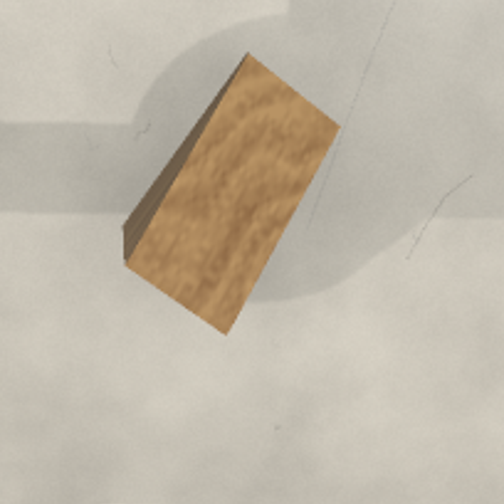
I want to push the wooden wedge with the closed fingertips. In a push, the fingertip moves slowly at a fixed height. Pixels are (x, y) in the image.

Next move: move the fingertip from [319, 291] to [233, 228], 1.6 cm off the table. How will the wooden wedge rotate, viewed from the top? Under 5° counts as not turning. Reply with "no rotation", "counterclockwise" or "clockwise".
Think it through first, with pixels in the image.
In the image, it goes mostly left.
The center of mass is at [215, 211].
The push's line passes through the center of mass.
Pushing left, through the center of mass, slides it with almost no turn.
Answer: no rotation
